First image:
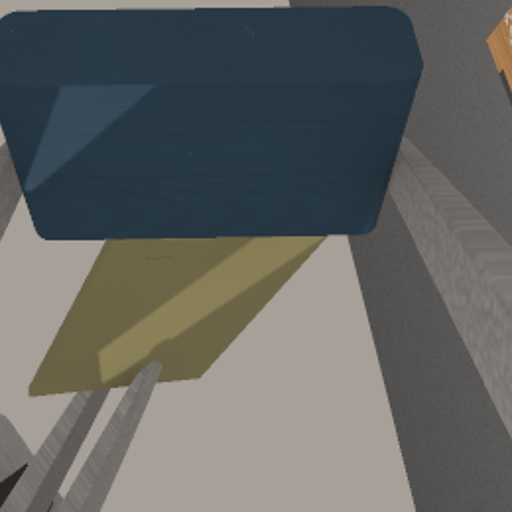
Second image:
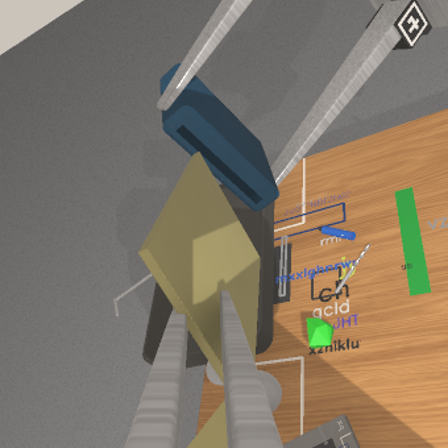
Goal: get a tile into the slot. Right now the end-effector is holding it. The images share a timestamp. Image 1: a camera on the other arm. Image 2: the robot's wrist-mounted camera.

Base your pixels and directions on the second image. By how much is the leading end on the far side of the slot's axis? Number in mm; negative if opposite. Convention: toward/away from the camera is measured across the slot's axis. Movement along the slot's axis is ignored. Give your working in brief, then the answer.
The second image: leading end at (228, 207), slot at (222, 167)
The first image: leading end at (226, 232), slot at (203, 200)
Let g be the gap along the axis, d the offset away from the second image's camera, and s the offset to the right in the second image
s ≈ -1.2 mm
In the second image it looks 16.3 mm out along the axis: 0.55 g + 0.83 d = 16.3
In the first image it looks 6.9 mm out along the axis: 0.52 g - 0.42 d + 0.74 s = 6.9
Solving: g = 20.1 mm, d = 6.3 mm
So: 6.3
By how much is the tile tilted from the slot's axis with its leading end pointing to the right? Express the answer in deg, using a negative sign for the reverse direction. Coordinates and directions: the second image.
9
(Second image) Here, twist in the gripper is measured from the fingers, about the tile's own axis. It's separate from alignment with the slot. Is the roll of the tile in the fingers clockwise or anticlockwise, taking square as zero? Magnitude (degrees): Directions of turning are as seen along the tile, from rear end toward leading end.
anticlockwise, 30 deg
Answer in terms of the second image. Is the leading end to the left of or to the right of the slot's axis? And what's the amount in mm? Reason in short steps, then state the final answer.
Leading end at (228, 207), slot at (222, 167)
Gap along the axis ≈ 20.0 mm
Pushed straight in, it lands at (221, 179)
Its miss has a component of 2.8 px to the left
Scale that way ≈ 2.34 px/mm
Offset = 2.8 / 2.34 = 1.2 mm
So: left, 1.2 mm
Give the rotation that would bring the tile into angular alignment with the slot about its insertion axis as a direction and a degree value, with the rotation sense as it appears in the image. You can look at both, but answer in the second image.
anticlockwise 12 deg
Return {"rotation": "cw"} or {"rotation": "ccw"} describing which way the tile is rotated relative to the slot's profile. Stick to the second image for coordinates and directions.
{"rotation": "cw"}
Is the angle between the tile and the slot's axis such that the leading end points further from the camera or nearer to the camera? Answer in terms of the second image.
further
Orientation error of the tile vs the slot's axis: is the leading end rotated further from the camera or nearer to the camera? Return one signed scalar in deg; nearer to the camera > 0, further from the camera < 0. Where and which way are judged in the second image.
-19
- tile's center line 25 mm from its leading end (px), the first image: (188, 285)
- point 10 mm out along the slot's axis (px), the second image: (225, 180)
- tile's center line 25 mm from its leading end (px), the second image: (222, 232)
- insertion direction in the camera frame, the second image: [-0.11, -0.61, 0.78]
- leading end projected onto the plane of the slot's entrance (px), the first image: (228, 181)
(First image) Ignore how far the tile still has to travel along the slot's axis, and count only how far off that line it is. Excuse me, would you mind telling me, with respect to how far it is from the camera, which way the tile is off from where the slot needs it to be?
Too far from the camera
